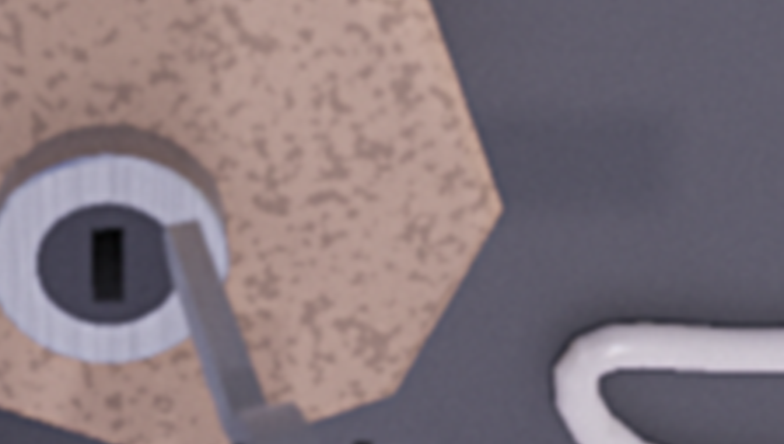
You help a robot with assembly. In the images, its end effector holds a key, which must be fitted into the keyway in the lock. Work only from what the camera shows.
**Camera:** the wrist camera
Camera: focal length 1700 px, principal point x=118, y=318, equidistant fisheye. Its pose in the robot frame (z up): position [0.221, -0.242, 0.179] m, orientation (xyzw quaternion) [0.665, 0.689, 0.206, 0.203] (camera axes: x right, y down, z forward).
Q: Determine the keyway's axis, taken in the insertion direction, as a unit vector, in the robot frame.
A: [0.00, 0.00, -1.00]
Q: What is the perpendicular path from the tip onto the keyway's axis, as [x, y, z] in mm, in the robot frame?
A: [9.1, -6.2, 0.0]
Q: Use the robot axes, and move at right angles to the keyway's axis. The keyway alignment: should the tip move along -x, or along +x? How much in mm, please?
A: +x, 9.1 mm
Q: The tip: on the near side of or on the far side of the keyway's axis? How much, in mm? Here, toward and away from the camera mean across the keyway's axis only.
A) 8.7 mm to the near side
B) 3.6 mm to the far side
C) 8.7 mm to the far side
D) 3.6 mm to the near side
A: A
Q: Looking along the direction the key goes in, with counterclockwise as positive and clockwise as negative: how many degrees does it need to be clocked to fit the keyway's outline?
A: -7.0°
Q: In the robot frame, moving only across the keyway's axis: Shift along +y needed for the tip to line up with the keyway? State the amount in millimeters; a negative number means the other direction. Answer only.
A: -6.2
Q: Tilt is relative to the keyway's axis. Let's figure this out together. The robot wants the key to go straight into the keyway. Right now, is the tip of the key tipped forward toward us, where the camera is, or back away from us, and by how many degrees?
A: Forward toward us, 1.6 degrees.
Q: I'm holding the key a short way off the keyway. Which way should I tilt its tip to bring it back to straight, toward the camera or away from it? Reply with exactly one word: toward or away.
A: away
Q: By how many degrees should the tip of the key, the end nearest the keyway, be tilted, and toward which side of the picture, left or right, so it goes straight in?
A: 9.3° to the right
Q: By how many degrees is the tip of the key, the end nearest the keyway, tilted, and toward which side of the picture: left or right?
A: 9.3° to the left
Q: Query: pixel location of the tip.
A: x=181, y=241
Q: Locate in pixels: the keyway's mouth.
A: x=108, y=265
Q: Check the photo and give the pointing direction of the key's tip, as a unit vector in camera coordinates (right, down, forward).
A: [-0.16, -0.57, 0.81]
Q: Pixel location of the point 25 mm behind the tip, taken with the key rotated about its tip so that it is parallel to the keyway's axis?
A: x=189, y=413
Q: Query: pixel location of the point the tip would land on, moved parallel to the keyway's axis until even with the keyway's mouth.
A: x=178, y=184
